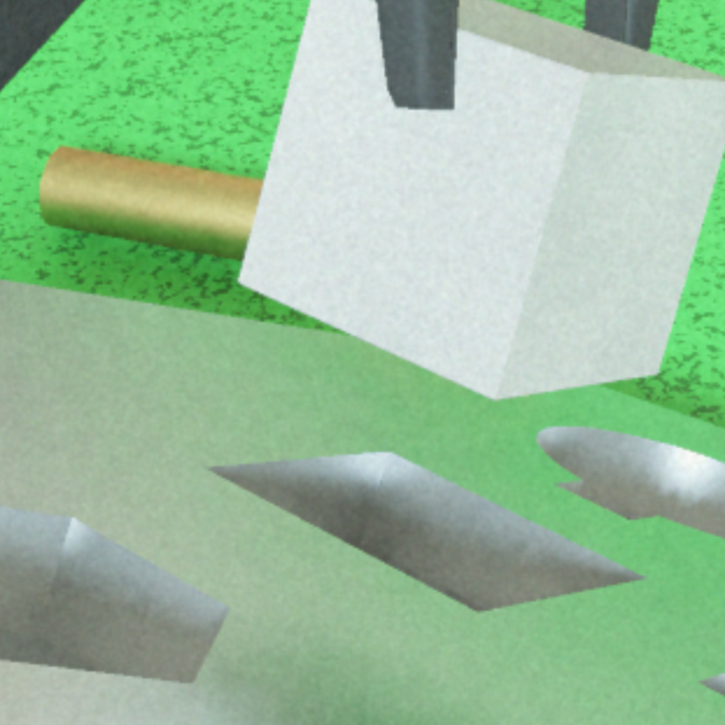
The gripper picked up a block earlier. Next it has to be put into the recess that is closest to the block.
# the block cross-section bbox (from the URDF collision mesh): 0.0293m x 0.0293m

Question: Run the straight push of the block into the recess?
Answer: No. Swing the block's back end 3 deg away from the viewer, pivoting on its leading end. Move the block 3.6 mm to the right and 12.1 mm away from the viewer. Then push it straight in.

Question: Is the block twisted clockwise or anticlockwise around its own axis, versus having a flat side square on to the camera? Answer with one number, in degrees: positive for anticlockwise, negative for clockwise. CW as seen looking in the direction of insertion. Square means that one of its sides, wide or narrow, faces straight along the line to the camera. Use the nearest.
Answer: -30

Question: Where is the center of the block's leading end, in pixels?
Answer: [450, 329]

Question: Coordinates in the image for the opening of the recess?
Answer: [429, 523]

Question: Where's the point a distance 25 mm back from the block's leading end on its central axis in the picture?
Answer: [521, 75]

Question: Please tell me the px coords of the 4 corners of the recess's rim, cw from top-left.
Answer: [203, 467], [389, 451], [648, 578], [478, 612]

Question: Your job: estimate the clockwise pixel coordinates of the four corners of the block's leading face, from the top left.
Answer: [238, 283], [413, 271], [657, 375], [495, 401]

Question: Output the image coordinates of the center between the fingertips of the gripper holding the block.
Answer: [520, 112]

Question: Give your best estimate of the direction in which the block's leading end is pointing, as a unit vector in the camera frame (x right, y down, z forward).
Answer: [-0.24, 0.95, 0.18]

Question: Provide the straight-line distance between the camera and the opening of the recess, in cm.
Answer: 22.9 cm

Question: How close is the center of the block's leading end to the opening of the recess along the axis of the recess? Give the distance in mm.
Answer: 21.9 mm

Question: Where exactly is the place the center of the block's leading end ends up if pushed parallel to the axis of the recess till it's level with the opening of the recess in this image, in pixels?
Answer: [383, 544]
